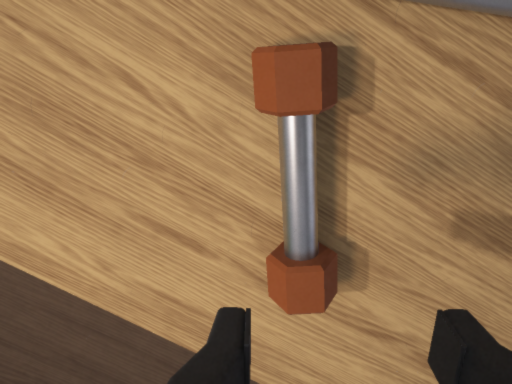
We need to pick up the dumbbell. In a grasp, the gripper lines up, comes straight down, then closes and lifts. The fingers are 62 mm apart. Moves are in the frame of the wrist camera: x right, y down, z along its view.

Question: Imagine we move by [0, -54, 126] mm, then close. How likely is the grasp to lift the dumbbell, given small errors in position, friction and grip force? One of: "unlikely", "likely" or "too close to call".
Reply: too close to call

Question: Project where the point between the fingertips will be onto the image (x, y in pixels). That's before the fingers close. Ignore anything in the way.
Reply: [300, 185]

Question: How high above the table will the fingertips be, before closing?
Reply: 24 mm

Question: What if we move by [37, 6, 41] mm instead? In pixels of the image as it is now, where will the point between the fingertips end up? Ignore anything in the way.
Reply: [404, 316]

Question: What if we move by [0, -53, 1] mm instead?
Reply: [340, 179]
